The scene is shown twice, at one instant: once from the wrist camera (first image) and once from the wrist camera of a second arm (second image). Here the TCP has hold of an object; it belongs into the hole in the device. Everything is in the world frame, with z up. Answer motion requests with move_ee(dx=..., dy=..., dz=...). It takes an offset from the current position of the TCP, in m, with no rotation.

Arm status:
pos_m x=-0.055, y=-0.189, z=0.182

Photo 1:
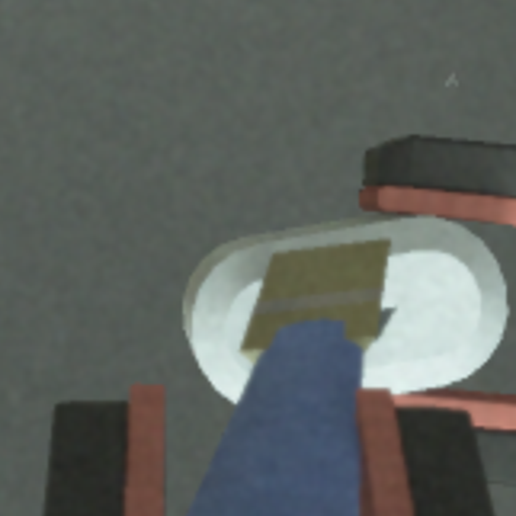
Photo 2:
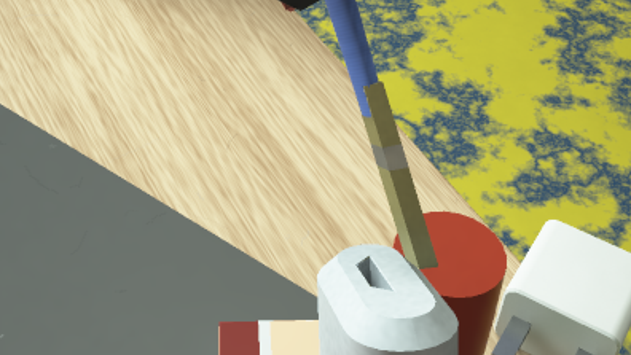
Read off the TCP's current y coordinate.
-0.189 m
